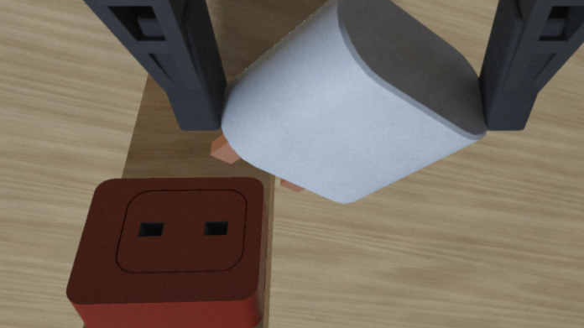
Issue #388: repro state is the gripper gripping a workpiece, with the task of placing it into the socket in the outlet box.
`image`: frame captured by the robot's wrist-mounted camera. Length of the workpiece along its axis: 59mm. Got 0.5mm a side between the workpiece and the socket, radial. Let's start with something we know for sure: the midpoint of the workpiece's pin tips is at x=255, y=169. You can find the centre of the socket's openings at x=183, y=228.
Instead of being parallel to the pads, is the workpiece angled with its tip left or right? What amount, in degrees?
Left, 43°
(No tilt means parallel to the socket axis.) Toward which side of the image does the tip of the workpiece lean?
Left
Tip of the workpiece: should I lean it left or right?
Right.
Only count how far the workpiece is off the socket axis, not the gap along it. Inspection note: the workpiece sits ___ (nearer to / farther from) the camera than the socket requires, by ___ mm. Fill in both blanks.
Nearer to, 22.4 mm
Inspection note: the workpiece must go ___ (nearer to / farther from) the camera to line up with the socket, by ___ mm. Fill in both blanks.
Farther from, 22.4 mm
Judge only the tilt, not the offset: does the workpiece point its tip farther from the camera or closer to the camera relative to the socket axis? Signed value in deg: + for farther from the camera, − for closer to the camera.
22
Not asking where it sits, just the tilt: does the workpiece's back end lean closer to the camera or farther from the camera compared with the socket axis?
Closer
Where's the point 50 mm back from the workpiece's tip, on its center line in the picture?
x=390, y=83
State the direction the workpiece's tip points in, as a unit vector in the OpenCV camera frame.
[-0.68, 0.40, 0.62]
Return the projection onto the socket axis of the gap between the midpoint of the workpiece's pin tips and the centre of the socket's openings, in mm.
51.5 mm
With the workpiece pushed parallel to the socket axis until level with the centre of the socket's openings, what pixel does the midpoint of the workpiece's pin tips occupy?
x=267, y=266
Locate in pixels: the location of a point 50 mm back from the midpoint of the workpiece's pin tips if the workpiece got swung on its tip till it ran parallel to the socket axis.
x=238, y=16
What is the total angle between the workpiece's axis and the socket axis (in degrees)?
41°
